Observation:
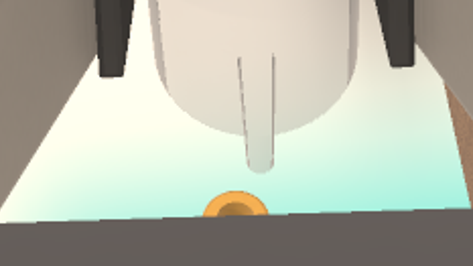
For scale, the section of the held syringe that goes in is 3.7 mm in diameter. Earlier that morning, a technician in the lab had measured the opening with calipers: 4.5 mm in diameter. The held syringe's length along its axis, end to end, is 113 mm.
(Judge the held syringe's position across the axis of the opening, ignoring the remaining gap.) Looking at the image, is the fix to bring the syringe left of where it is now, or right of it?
The fix is to bring it left.

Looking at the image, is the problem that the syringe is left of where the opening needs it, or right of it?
It's right of it.

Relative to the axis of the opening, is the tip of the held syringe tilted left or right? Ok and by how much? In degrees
0 degrees

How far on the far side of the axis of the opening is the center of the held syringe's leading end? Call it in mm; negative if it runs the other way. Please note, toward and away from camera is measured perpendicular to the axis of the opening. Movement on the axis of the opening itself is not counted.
+0.9

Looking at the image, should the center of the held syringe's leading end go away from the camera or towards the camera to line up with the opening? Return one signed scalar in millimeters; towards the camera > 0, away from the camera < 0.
+0.9

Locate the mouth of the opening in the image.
[235, 220]

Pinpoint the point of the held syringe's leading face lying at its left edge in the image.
[246, 161]

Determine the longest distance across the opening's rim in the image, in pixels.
40 px

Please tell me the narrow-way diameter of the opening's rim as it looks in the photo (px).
36 px

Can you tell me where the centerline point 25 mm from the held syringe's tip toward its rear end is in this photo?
[255, 38]

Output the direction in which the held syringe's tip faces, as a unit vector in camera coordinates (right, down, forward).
[0.06, 0.64, 0.77]

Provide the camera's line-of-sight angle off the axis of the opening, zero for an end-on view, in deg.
27 degrees

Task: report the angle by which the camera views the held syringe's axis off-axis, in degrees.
28 degrees

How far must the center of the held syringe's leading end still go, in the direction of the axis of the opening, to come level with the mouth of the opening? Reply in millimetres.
11.8 mm

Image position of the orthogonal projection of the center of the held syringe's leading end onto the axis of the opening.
[232, 170]

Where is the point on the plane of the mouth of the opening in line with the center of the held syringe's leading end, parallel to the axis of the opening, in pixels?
[262, 211]
